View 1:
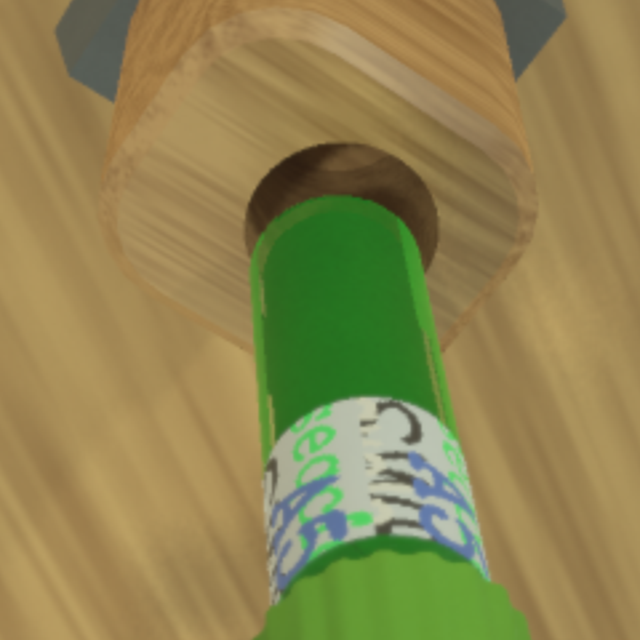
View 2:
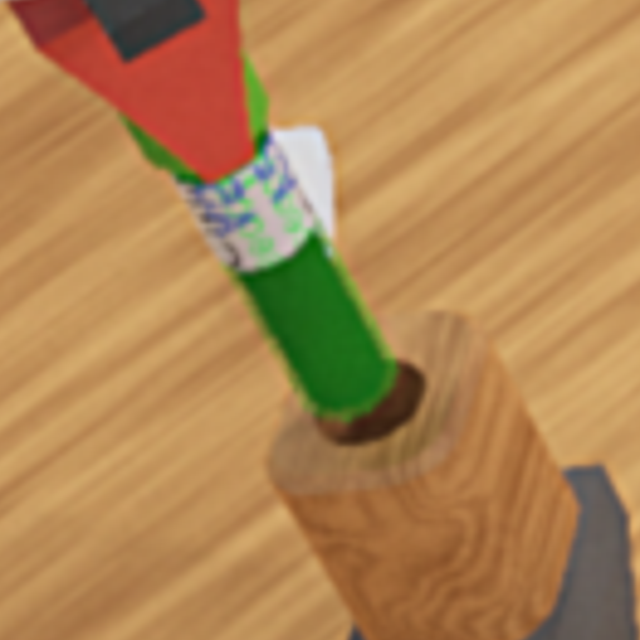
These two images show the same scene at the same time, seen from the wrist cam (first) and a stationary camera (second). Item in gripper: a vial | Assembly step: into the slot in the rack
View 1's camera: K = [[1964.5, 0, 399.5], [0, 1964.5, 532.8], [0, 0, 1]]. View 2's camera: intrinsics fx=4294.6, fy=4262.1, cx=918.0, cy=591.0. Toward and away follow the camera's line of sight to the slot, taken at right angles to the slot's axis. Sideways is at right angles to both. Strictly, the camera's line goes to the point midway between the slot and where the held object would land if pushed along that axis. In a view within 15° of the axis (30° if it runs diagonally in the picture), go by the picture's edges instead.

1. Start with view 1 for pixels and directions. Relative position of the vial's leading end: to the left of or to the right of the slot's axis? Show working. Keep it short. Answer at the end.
Tip at (334, 268), slot at (341, 231)
Gap along the axis ≈ 4.2 mm
Pushed straight in, it lands at (334, 245)
Its miss has a component of 7.8 px left
Scale that way ≈ 11.17 px/mm
Offset = 7.8 / 11.17 = 0.7 mm
So: left

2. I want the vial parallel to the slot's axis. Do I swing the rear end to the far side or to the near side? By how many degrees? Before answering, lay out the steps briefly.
If it were straight, the vial would be seen about 29° from end-on
It's seen about 29° from end-on
Its rear end leans 29 - 29 = 0°
So: 0 degrees

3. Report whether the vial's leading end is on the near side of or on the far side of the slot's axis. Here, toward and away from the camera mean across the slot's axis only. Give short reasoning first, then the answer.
View 1: tip at (334, 268), slot at (341, 231)
View 2: tip at (350, 384), slot at (371, 402)
Let g be the gap along the axis, d the offset away from view 1's camera, and s the offset to the right in view 1
s ≈ -0.7 mm
In view 1 it looks 3.1 mm out along the axis: 0.47 g + 0.88 d = 3.1
In view 2 it looks 3.7 mm out along the axis: 0.78 g - 0.03 d - 0.63 s = 3.7
Solving: g = 4.2 mm, d = 1.3 mm
So: far side

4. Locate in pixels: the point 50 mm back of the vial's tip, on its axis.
(384, 624)

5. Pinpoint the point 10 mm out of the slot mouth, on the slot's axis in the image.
(343, 287)

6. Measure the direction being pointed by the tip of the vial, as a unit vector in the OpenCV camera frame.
[-0.09, -0.59, 0.80]

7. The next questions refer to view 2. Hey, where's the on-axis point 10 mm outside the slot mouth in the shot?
(344, 355)

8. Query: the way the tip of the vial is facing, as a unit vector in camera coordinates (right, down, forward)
[0.27, 0.62, 0.74]

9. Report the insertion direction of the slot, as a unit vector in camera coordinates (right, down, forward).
[0.29, 0.65, 0.70]

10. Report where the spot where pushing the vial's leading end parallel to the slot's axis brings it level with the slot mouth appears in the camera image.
(361, 404)

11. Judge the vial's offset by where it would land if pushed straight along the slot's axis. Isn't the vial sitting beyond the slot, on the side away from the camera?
Yes
